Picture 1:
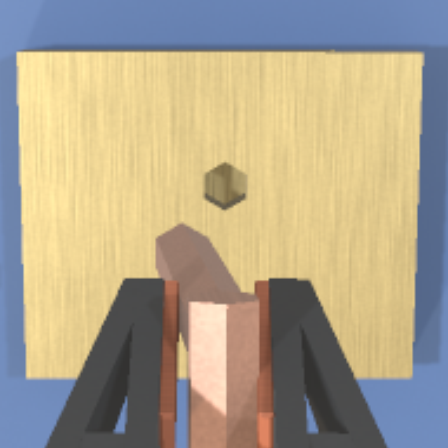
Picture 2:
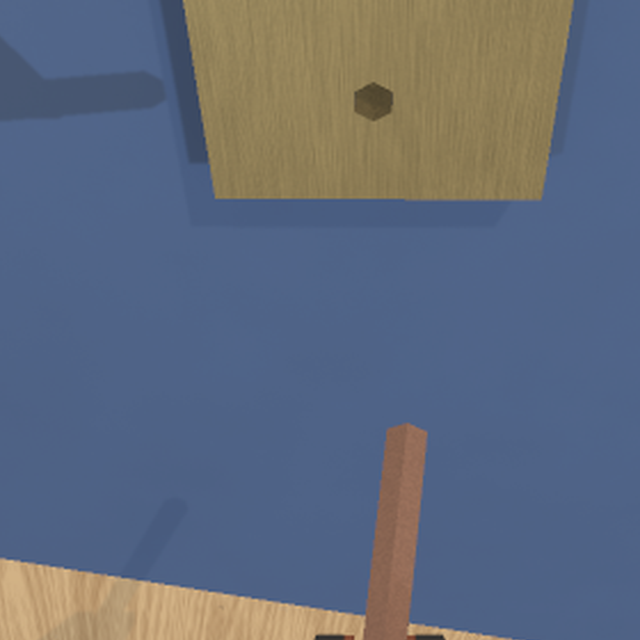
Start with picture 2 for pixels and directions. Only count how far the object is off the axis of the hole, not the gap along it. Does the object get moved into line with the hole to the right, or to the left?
left

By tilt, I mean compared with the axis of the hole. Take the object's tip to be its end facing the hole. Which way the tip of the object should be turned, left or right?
It should be turned to the left.

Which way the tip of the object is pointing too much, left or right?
It points too much to the right.
